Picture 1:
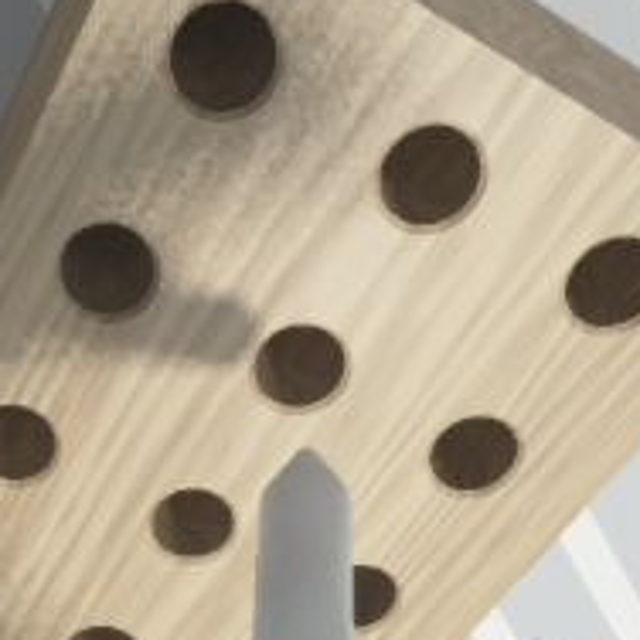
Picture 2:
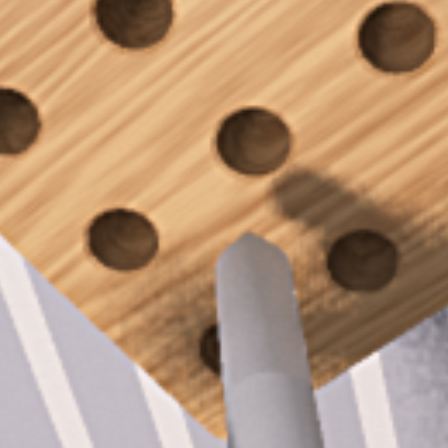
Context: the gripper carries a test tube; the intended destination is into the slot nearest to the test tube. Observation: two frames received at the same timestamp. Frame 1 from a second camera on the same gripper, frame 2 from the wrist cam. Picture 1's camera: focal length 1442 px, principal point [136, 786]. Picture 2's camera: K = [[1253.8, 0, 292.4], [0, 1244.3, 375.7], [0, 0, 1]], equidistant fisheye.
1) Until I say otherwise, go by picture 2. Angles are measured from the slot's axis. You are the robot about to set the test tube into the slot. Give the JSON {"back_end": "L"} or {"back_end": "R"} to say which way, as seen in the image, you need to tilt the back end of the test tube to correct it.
{"back_end": "L"}

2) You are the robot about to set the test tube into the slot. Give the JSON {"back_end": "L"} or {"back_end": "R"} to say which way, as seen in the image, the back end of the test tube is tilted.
{"back_end": "R"}

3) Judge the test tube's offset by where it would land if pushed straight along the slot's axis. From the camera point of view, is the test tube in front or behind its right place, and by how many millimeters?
Behind, 4 mm

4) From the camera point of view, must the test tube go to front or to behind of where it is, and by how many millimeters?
To front, 4 mm

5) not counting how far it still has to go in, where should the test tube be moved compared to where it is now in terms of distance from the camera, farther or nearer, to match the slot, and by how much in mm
nearer, 4 mm
